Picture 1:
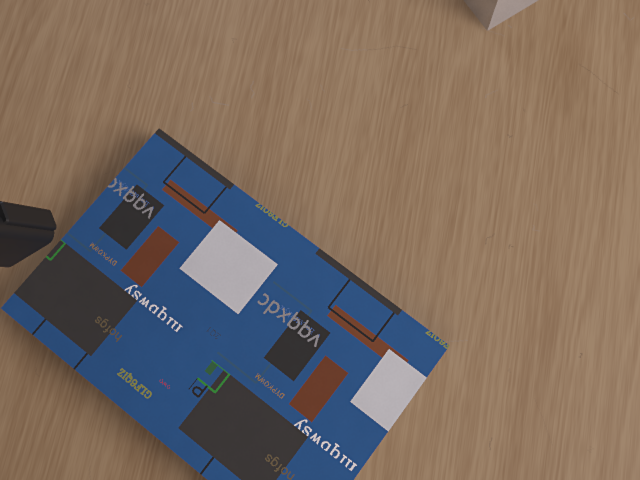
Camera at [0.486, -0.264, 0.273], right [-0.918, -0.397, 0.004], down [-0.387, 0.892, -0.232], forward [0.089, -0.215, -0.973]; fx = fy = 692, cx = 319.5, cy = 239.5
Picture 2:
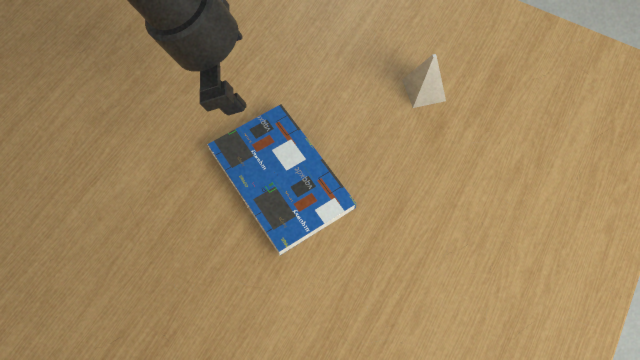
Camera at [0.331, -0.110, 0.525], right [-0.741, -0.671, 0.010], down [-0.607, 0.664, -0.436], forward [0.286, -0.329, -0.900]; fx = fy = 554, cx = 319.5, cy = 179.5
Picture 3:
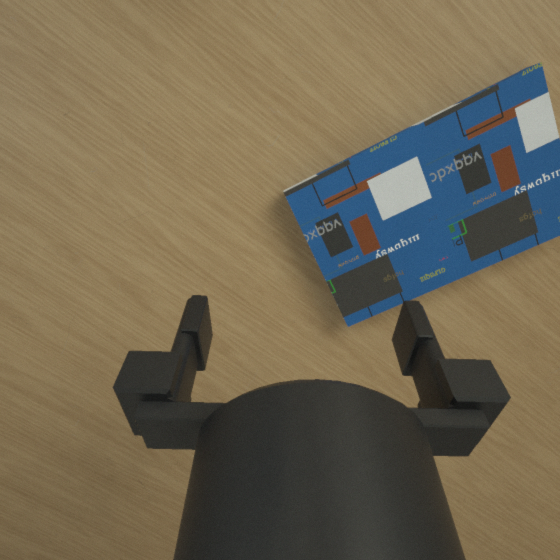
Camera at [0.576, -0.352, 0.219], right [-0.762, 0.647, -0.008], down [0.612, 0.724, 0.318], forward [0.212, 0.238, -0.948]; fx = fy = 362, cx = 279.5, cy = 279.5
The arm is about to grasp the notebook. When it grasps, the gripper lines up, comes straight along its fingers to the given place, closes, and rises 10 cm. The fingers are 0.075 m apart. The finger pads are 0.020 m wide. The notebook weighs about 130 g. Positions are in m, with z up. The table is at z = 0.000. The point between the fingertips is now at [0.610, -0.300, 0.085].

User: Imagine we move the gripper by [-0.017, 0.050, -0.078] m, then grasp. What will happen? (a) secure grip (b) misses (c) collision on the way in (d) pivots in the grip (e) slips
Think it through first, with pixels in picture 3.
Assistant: Open fingertips: [308, 304] and [427, 307]
Their height above the table: 0.008 m
Way in: clear.
The fingers overlap it by 0.008 m from their tips.
They meet a corner or a slope.
That's too steep for friction to hold.
Answer: e

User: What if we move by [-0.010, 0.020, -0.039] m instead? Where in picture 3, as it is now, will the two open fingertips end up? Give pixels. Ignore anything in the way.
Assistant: [265, 299] and [411, 303]

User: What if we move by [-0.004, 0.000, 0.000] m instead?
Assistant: [217, 310] and [404, 315]

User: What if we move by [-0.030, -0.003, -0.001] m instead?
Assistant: [262, 264] and [456, 269]
